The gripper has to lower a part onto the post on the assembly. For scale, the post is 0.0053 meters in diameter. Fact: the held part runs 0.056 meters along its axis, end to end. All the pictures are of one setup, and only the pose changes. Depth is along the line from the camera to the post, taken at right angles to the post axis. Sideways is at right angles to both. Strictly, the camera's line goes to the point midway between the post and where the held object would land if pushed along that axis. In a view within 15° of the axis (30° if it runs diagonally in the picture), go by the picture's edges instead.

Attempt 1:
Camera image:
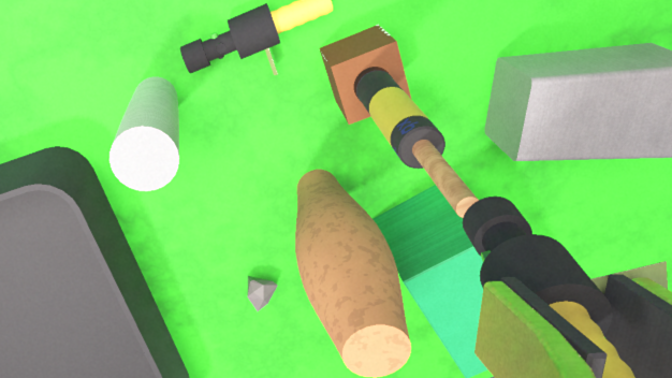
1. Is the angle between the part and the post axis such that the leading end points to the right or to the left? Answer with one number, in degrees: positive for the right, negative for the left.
+2.8
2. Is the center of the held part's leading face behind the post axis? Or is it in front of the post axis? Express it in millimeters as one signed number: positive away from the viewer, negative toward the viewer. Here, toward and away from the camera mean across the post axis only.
-2.4
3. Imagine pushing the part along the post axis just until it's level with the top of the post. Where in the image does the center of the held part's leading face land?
(470,195)

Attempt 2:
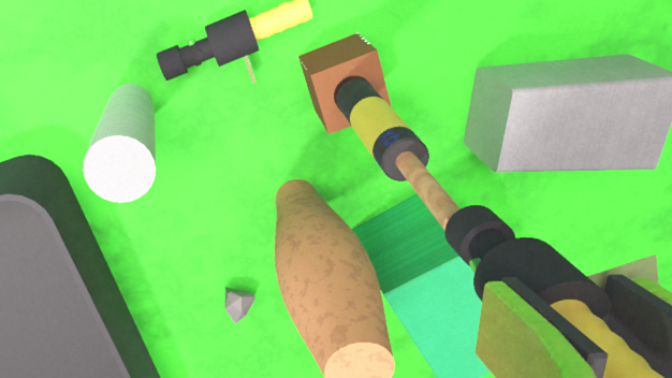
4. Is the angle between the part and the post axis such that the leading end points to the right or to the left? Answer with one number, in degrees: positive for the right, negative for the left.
-2.7
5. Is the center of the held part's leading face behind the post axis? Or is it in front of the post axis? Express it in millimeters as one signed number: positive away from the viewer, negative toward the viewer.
-0.3
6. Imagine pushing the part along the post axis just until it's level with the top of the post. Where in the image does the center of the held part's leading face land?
(461,217)

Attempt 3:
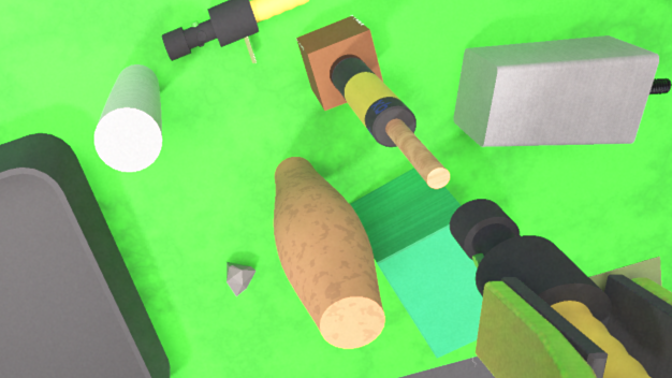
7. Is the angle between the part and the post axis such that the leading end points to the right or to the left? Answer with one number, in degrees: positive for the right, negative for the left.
0.0
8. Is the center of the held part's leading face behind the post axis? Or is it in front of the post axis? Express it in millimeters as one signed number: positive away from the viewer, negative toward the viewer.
0.0
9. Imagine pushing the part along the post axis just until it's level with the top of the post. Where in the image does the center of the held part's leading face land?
(438,178)

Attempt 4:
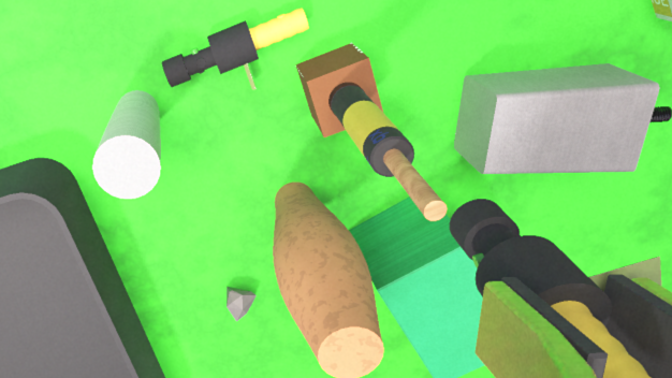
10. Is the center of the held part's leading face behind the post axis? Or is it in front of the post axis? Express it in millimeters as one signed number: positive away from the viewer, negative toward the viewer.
-3.5
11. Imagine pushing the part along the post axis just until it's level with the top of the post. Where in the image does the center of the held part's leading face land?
(445,187)

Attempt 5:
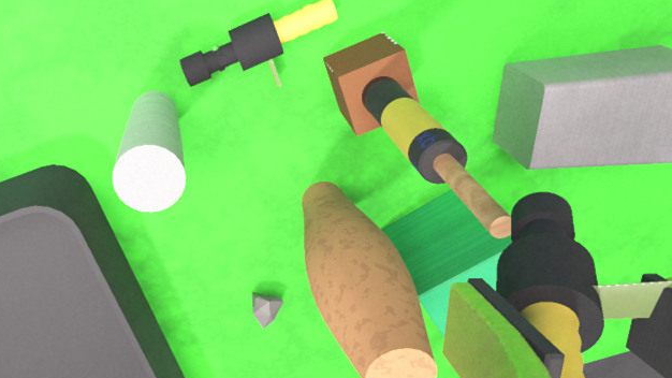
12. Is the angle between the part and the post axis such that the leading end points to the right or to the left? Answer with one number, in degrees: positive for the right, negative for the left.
+19.1
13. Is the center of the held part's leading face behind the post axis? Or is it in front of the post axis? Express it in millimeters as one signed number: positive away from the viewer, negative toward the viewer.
-0.3
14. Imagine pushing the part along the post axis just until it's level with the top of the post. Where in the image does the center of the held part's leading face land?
(530,204)

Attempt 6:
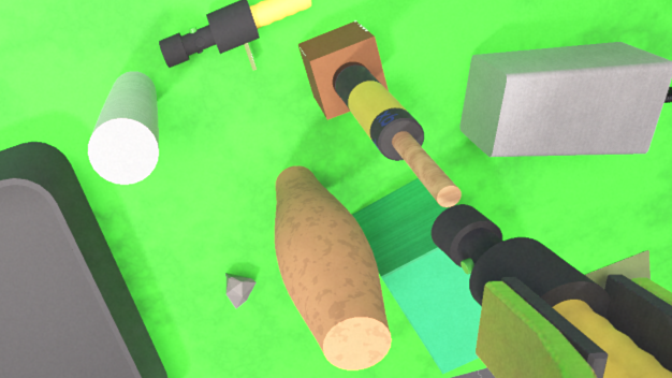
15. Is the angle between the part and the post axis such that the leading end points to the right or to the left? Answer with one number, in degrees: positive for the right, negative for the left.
-6.7
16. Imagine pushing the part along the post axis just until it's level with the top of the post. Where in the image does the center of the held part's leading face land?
(434,200)

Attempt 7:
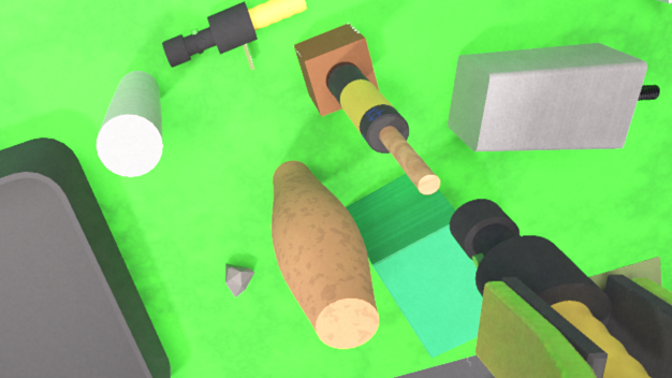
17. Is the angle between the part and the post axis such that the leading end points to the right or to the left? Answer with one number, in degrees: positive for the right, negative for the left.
0.0
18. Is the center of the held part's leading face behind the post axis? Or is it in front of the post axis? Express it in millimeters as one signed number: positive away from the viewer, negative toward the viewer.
-2.8
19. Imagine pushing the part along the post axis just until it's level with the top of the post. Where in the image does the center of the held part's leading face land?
(431,170)

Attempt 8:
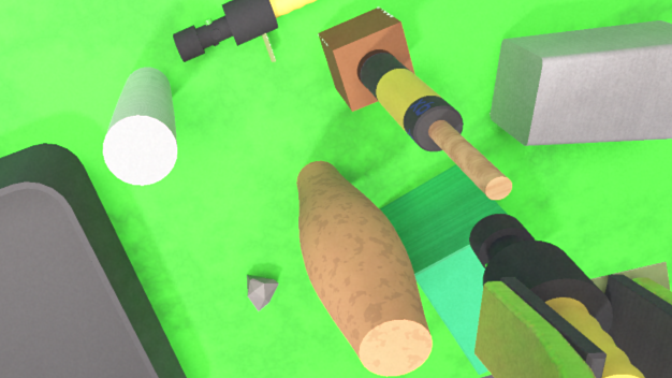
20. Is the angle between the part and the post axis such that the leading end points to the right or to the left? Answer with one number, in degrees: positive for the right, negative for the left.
+1.7
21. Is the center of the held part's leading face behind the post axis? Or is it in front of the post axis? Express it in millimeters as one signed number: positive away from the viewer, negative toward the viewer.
+6.8
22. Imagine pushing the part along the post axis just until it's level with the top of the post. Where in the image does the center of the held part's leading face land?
(489,229)
